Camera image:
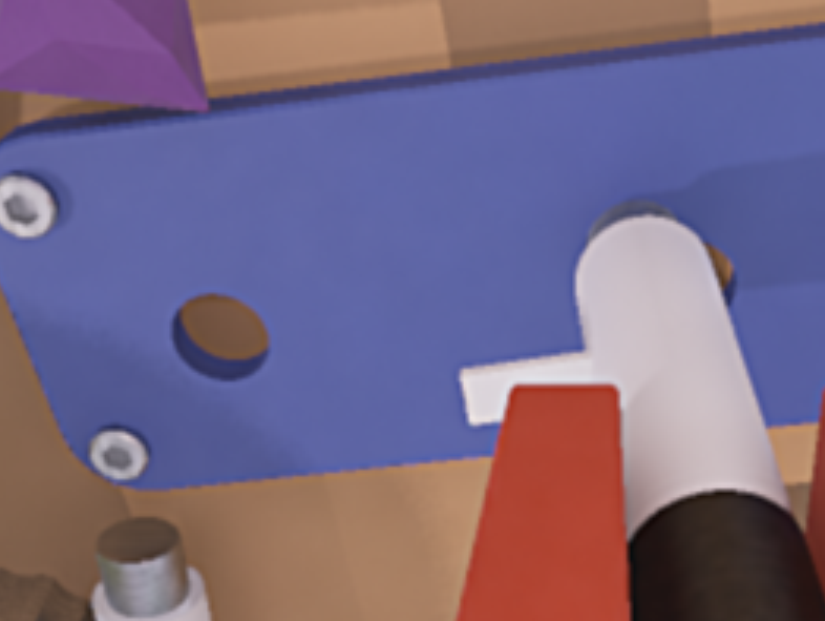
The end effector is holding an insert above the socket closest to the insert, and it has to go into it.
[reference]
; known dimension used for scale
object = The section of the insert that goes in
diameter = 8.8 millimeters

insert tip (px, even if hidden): (635, 245)
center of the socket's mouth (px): (685, 287)
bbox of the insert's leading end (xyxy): [588, 200, 681, 288]
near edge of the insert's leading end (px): (630, 200)
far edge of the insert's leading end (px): (639, 288)
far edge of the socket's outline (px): (689, 331)

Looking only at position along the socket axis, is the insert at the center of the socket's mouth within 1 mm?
yes
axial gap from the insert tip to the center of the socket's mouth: 0 mm
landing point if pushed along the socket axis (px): (634, 243)
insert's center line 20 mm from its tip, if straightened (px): (642, 358)

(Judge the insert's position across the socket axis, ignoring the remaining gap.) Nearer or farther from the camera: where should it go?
farther

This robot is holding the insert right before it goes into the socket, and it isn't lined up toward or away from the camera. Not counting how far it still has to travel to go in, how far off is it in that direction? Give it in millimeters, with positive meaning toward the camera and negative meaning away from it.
+5 mm

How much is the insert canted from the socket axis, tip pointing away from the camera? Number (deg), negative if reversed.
-1

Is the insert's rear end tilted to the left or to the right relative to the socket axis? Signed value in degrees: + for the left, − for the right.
-4

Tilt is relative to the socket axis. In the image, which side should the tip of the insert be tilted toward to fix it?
Right
